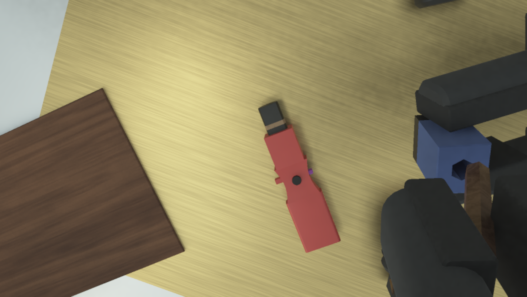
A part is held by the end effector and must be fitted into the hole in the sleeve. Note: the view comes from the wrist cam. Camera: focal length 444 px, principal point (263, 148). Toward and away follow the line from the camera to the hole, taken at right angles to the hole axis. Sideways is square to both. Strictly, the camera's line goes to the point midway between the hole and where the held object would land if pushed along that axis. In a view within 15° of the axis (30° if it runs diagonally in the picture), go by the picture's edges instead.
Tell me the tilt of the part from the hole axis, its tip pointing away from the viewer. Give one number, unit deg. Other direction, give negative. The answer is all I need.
15

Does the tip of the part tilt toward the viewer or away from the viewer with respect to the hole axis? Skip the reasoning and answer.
Away

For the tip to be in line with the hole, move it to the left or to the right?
Left
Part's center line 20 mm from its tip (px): (477, 200)

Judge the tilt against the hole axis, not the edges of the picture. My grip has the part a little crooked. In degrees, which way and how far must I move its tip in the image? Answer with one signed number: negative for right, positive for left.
13°

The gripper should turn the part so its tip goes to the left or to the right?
So the tip goes to the left.
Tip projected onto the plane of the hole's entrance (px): (467, 160)
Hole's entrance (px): (462, 170)

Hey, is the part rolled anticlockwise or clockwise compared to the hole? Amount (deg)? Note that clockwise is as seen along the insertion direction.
5 degrees clockwise

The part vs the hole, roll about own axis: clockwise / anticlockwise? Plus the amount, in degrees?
5 degrees clockwise
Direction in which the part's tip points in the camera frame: [0.40, -0.34, 0.85]
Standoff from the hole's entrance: 8.4 mm
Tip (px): (477, 171)

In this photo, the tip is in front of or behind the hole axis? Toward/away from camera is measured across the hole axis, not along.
In front

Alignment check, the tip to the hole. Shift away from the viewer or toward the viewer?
Away
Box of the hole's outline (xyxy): [451, 159, 473, 180]
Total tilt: 20 degrees
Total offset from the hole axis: 3.7 mm
